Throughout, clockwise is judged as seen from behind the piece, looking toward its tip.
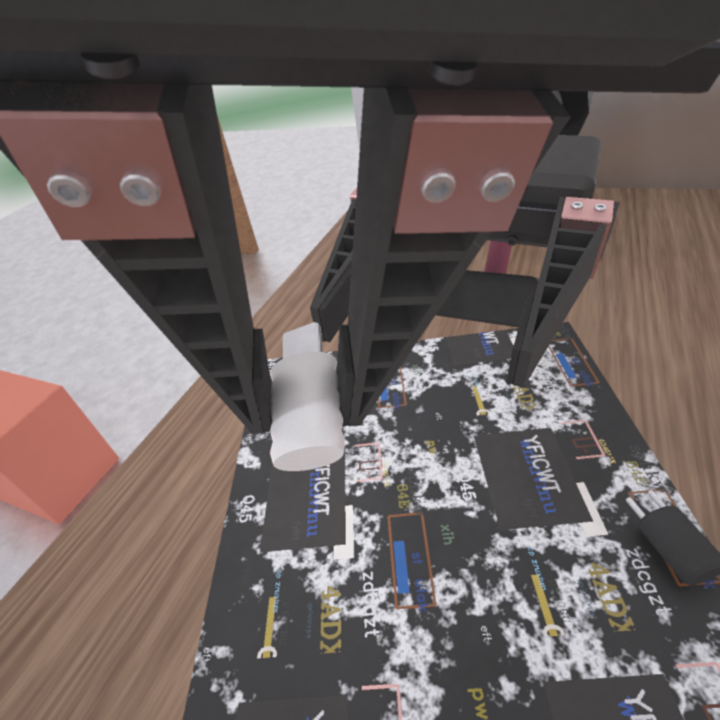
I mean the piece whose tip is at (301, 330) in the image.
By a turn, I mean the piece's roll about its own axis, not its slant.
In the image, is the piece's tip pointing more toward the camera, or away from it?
away
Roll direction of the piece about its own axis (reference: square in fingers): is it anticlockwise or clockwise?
anticlockwise
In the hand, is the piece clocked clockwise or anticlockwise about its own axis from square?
anticlockwise
